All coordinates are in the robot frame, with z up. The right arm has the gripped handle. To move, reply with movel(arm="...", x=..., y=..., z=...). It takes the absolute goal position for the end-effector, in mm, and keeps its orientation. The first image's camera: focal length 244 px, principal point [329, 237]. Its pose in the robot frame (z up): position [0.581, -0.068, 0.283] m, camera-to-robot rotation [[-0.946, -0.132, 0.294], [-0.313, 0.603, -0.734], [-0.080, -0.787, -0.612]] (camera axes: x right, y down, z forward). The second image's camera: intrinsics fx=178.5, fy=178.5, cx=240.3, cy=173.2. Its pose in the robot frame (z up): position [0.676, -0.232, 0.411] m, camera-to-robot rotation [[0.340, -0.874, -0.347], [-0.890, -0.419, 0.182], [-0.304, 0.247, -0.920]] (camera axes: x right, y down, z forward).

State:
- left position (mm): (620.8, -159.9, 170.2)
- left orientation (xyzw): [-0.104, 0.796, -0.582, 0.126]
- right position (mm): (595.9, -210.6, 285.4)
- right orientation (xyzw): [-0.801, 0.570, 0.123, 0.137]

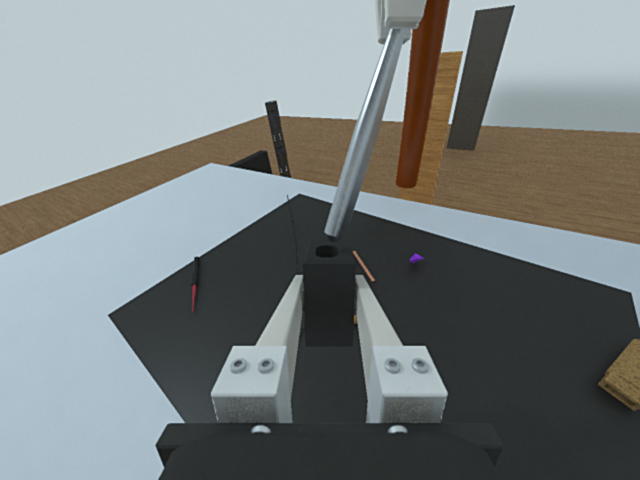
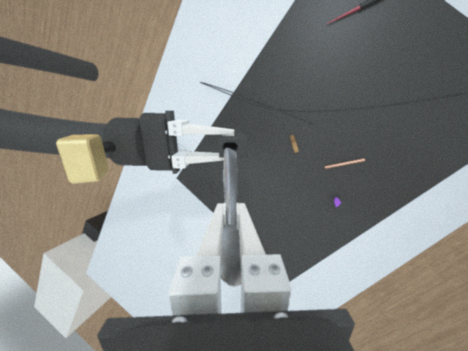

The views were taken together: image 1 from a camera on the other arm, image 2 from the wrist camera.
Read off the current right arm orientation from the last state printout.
[-0.801, 0.570, 0.123, 0.137]

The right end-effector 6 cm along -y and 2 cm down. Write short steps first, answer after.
Now at (595.9, -210.6, 285.4)
Move by (0.0, -60.0, -20.0)
x: 595.9 + 0.0 = 595.9
y: -210.6 - 60.0 = -270.6
z: 285.4 - 20.0 = 265.4
So: movel(arm="right", x=595.9, y=-270.6, z=265.4)
